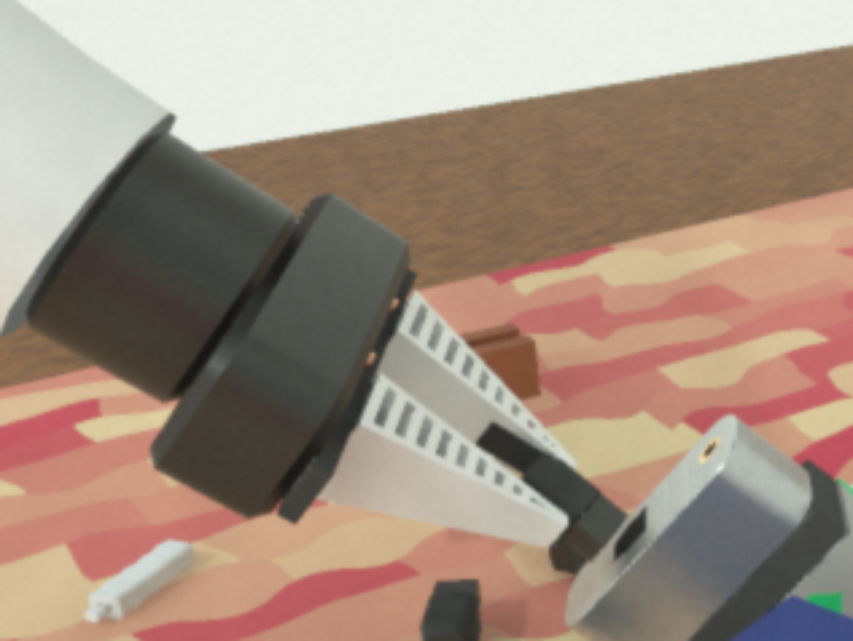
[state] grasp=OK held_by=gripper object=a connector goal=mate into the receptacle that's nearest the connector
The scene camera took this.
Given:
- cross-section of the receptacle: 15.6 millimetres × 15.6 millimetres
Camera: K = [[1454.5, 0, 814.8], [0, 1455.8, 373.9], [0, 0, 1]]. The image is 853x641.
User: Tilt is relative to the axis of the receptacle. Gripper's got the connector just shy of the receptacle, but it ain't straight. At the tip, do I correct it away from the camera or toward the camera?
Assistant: Away

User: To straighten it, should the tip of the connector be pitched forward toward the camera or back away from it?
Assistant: The tip should be pitched back away from the camera.

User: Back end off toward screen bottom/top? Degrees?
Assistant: Toward screen top, 4°

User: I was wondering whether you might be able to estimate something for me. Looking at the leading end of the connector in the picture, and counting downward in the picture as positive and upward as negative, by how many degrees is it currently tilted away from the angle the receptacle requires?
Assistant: +4°

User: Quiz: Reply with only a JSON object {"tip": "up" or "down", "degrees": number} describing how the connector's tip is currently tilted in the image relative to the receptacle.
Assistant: {"tip": "down", "degrees": 4}

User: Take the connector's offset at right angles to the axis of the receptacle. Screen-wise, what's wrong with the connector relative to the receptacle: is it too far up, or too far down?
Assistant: It's too far down on the screen.
